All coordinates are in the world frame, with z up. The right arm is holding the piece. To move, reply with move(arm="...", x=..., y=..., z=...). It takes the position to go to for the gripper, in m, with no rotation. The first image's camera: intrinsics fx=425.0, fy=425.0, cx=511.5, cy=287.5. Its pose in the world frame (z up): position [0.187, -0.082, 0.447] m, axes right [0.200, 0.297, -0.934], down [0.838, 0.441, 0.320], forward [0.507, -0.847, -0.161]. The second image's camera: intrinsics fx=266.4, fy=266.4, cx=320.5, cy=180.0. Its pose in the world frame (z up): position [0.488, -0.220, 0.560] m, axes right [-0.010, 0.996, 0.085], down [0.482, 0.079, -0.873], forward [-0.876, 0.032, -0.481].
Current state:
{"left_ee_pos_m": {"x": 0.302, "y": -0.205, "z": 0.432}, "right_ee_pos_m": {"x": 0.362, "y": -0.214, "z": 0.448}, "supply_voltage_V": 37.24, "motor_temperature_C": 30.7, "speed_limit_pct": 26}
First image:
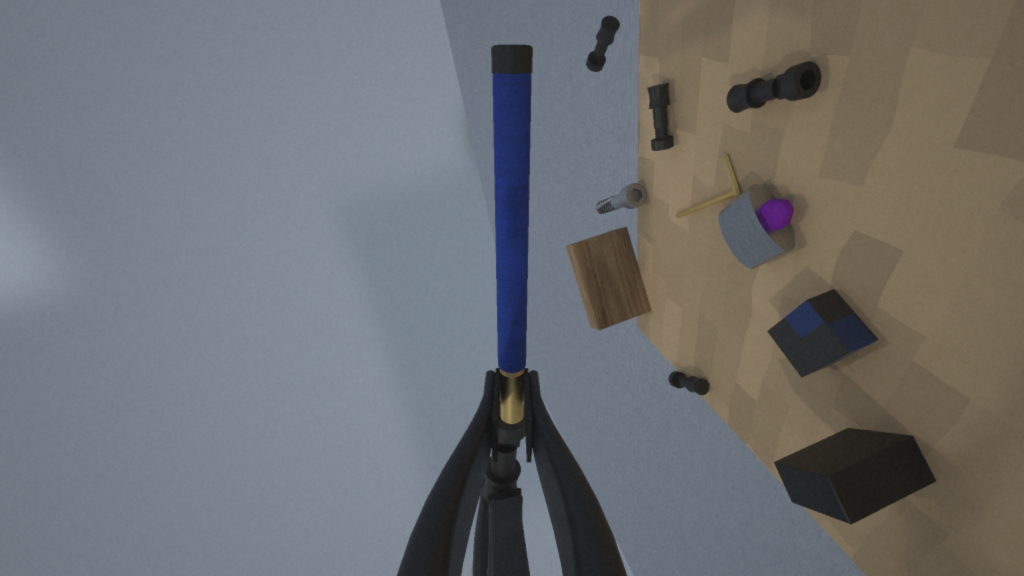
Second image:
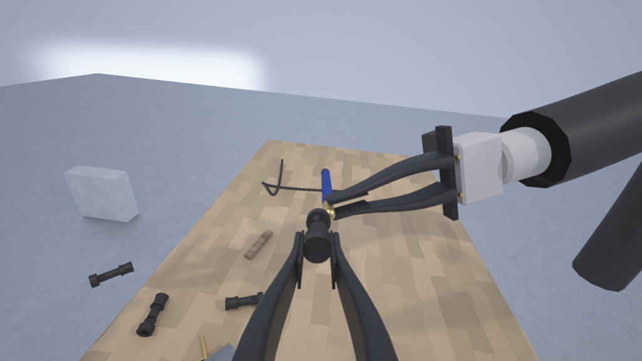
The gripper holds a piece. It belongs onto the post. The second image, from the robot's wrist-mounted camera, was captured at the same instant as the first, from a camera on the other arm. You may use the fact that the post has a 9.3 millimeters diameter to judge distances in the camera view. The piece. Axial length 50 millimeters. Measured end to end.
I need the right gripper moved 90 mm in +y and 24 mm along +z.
move(arm="right", x=0.362, y=-0.124, z=0.472)

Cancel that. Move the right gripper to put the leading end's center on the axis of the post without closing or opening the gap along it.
move(arm="right", x=0.362, y=-0.206, z=0.449)
